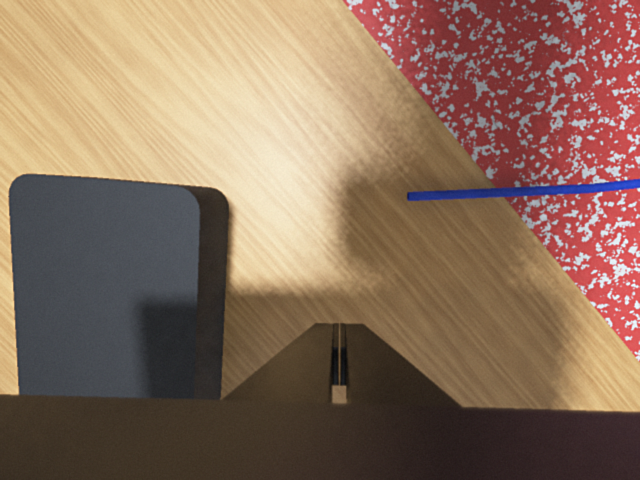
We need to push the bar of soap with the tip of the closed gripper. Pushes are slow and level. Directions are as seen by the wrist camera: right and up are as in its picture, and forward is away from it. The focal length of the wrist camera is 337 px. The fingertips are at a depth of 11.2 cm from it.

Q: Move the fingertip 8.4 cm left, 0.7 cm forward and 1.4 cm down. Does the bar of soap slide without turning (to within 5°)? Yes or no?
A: No
